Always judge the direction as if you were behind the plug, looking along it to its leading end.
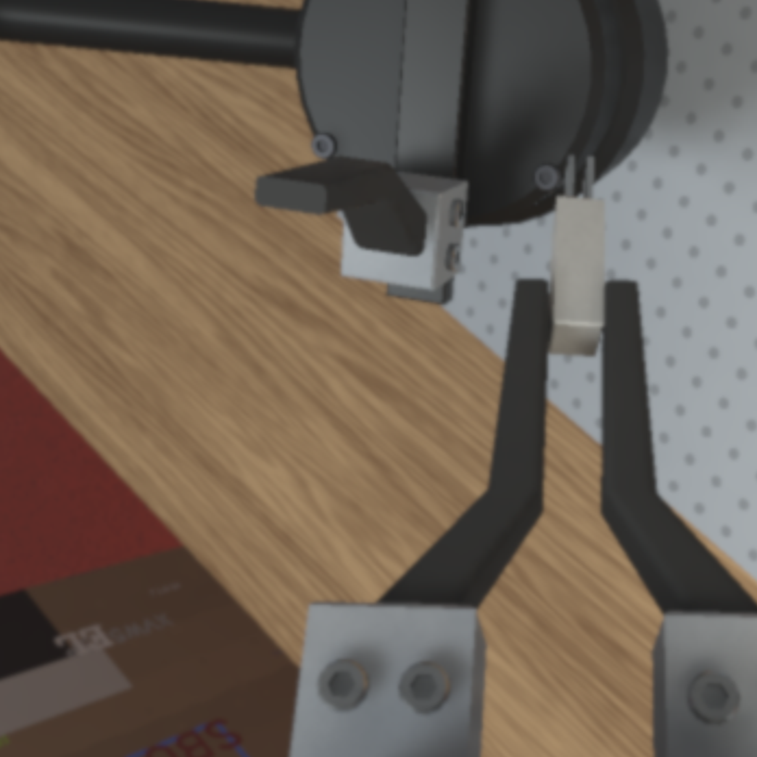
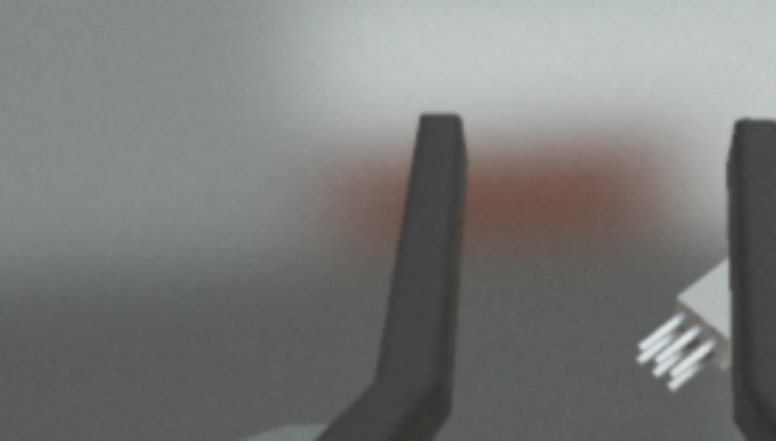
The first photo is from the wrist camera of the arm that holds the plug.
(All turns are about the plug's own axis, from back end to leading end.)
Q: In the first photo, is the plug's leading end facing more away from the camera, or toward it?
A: away
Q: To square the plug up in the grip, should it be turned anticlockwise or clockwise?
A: anticlockwise
